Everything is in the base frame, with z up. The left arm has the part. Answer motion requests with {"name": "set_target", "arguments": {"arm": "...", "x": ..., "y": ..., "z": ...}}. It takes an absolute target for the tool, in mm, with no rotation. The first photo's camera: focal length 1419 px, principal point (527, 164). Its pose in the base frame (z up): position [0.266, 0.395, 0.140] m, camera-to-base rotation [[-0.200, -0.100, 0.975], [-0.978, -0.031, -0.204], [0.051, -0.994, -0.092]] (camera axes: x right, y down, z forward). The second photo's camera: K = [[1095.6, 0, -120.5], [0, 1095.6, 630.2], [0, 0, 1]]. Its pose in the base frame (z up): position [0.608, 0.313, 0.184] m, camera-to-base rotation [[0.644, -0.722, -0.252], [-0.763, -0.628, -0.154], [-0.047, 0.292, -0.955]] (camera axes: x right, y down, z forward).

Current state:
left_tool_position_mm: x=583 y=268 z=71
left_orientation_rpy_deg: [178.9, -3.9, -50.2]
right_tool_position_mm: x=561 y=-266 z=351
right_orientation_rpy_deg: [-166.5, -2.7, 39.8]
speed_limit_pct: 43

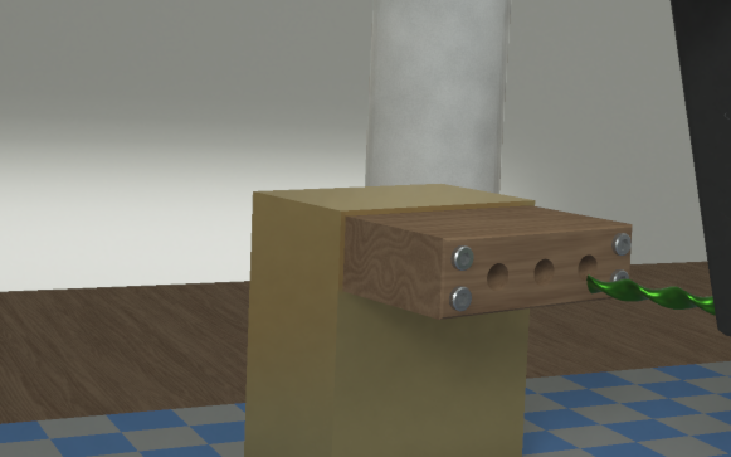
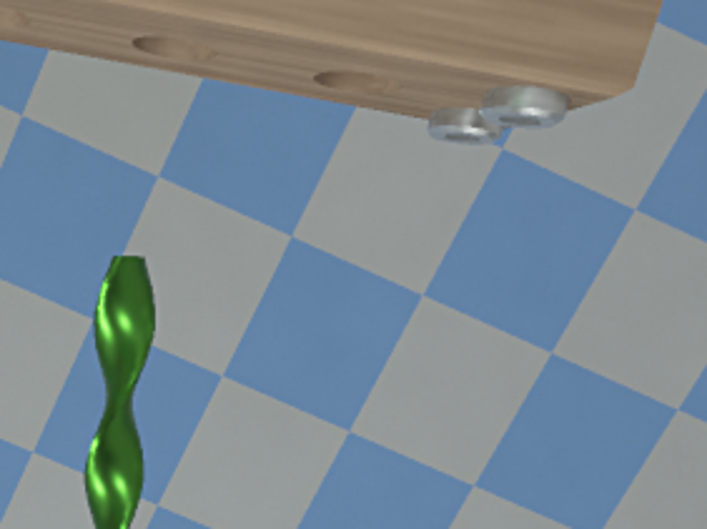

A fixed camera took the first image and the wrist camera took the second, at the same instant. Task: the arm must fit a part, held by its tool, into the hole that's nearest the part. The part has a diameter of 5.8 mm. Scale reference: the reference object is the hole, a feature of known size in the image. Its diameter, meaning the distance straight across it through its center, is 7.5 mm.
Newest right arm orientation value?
[-166.5, -2.7, 39.8]
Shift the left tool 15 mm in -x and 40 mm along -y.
{"name": "set_target", "arguments": {"arm": "left", "x": 568, "y": 228, "z": 71}}
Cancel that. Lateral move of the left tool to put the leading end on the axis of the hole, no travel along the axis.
{"name": "set_target", "arguments": {"arm": "left", "x": 583, "y": 268, "z": 71}}
